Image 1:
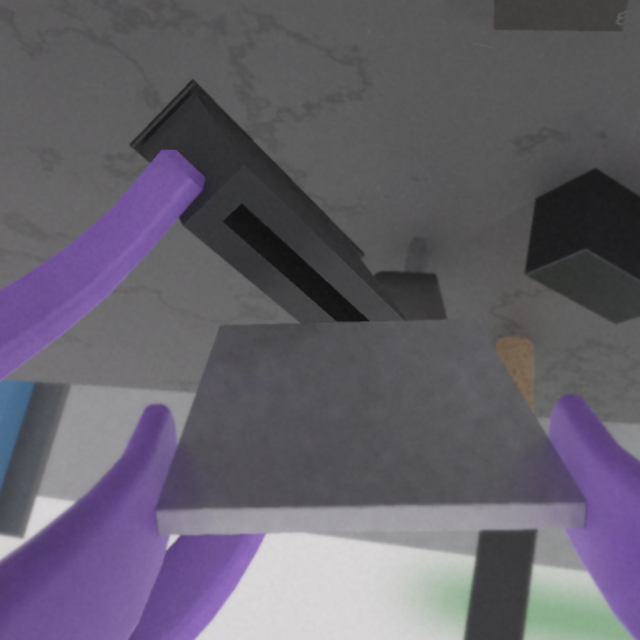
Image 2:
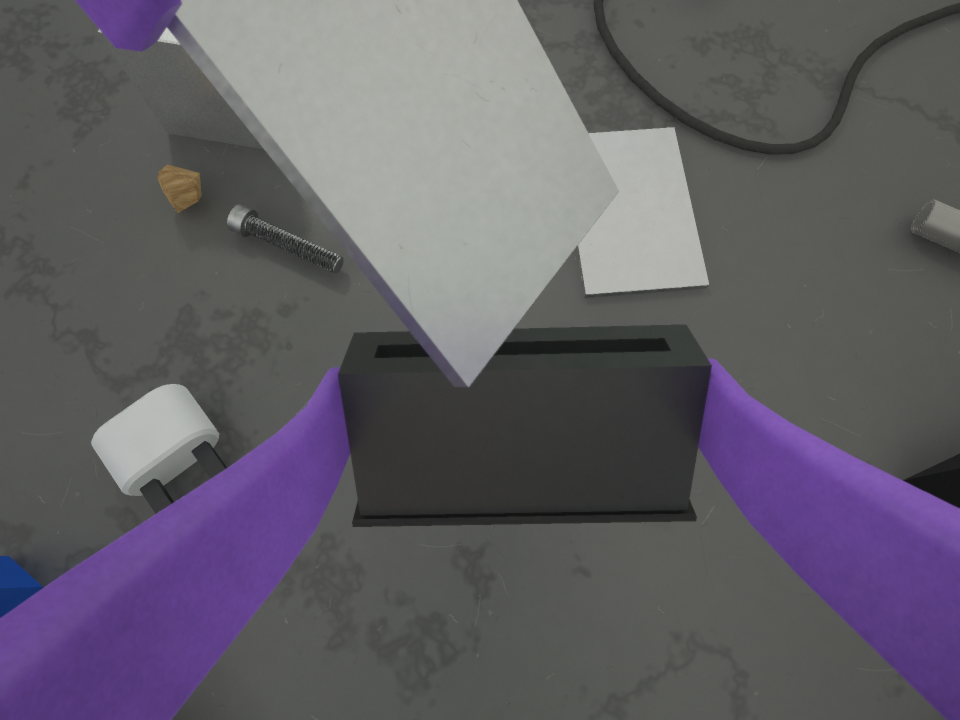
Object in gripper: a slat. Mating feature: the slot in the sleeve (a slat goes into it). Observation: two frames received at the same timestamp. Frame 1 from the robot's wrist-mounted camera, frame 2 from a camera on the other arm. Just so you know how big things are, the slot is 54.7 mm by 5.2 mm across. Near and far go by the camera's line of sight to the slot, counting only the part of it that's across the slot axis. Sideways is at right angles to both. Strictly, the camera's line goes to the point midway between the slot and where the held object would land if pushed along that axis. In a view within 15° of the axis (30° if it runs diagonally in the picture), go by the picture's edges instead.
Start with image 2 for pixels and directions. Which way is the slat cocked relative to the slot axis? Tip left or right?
right

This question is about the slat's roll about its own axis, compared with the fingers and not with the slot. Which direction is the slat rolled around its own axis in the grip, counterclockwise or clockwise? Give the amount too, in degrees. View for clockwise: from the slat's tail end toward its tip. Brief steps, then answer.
Across its tip, its midline runs from [461, 387] to [611, 193]
Square in the fingers, that would run from [461, 387] to [611, 193]
So it's rolled about 0°
=> 0°

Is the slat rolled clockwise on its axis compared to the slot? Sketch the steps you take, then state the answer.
Across its tip, its midline runs from [461, 387] to [611, 193]
Matched to the slot, that would run from [422, 350] to [684, 200]
So it's rolled about 50° counterclockwise
=> no

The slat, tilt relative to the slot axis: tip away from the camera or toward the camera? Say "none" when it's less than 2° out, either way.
away
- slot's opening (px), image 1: [312, 284]
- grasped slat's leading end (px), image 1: [347, 330]
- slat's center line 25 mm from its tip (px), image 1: [352, 369]
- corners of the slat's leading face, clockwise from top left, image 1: [220, 324], [476, 318], [475, 335], [221, 341]
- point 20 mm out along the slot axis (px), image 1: [349, 339]
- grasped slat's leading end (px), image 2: [545, 280]
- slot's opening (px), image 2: [521, 348]
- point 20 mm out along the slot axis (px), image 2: [521, 245]
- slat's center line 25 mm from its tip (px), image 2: [467, 159]
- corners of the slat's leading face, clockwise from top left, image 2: [604, 195], [619, 191], [469, 388], [454, 387]
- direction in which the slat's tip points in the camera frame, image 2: [0.54, 0.71, 0.44]
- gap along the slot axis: 13.5 mm
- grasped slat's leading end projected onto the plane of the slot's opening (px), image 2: [543, 347]
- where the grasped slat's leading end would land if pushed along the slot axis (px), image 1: [323, 293]

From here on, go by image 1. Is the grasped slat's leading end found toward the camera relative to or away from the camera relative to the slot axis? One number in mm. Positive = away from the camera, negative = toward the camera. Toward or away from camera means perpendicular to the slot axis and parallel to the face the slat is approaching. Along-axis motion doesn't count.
+4.1

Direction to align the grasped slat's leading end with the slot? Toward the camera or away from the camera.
toward
